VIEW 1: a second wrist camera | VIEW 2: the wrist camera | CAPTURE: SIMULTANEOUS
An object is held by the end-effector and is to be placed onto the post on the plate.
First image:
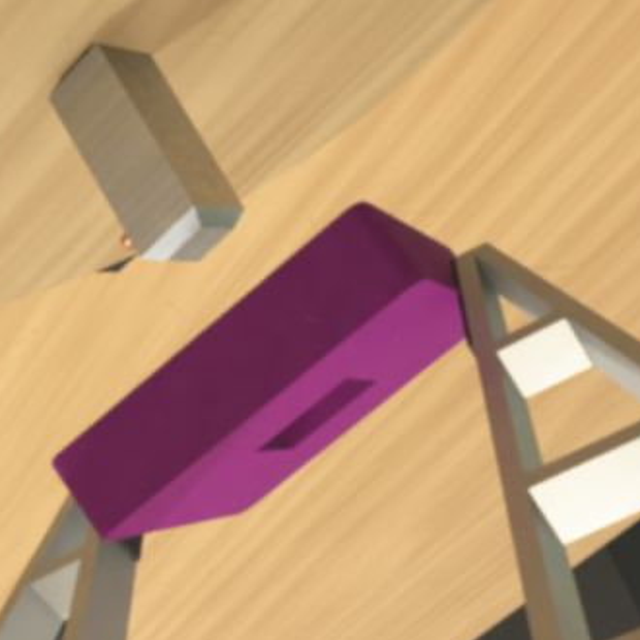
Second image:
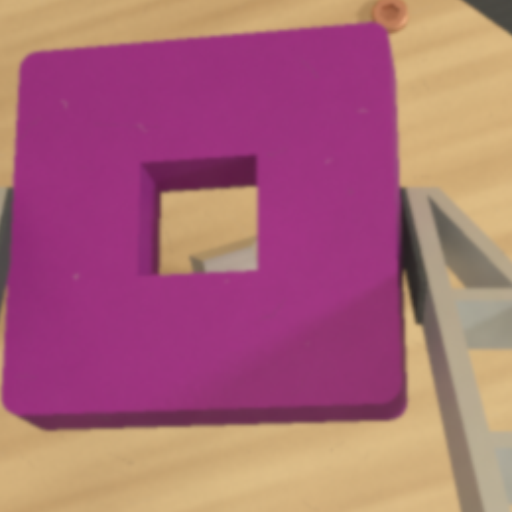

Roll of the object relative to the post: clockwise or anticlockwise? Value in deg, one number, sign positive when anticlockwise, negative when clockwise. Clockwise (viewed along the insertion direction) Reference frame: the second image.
-15
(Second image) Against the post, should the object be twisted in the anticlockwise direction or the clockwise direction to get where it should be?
anticlockwise
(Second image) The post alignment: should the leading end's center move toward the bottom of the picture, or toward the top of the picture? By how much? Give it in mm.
0.9 mm down
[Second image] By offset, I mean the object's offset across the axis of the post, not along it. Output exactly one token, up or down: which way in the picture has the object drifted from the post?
up
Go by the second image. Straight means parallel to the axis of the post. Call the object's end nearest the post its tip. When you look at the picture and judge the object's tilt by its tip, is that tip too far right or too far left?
The tip is too far right.
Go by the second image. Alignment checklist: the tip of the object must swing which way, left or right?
left
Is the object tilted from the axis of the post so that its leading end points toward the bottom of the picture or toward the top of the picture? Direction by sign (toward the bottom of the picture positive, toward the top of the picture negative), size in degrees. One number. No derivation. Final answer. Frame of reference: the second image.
4
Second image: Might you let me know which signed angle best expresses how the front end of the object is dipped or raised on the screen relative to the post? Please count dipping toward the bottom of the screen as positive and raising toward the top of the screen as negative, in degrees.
+4°
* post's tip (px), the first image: (200, 244)
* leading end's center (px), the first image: (267, 345)
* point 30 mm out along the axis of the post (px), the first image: (330, 465)
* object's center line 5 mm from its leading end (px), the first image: (292, 380)
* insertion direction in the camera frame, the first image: [-0.50, -0.83, 0.24]
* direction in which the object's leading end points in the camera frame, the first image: [-0.58, -0.79, 0.20]
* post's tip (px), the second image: (234, 277)
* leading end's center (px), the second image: (215, 242)
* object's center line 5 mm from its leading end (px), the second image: (206, 229)
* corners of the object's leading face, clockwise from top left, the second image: (47, 87), (395, 59), (409, 420), (30, 432)
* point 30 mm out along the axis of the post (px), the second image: (201, 213)
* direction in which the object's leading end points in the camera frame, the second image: [0.21, 0.30, 0.93]
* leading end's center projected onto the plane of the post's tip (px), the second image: (230, 270)
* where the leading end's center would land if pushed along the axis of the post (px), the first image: (206, 243)
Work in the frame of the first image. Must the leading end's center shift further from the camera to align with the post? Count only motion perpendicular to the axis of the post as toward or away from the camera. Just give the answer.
no
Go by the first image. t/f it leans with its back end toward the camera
false
